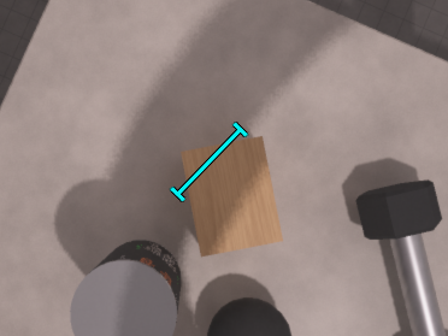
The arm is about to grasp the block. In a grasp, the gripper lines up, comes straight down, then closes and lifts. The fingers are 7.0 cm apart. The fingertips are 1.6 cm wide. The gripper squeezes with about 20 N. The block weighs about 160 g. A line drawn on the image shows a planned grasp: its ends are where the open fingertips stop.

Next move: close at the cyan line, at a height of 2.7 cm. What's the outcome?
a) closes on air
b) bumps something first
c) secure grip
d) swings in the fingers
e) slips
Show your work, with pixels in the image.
Open fingertips: (177, 194) and (240, 129)
Way in: clear.
The fingers overlap it by 3.0 cm from their tips.
They meet a corner or a slope.
That's too steep for friction to hold.
Answer: e
